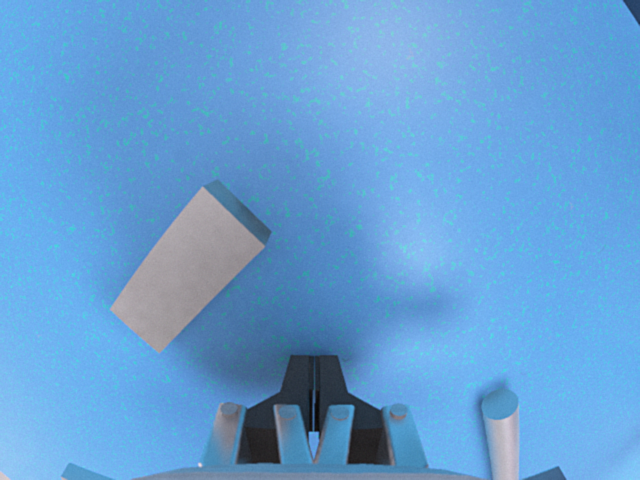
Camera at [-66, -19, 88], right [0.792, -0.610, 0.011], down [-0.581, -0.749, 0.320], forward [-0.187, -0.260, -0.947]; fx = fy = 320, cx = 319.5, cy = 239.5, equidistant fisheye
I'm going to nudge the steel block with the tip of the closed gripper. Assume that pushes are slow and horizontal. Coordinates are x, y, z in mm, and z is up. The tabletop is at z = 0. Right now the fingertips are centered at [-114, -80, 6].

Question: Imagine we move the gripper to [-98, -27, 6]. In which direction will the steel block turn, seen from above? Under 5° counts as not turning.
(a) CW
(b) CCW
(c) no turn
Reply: b
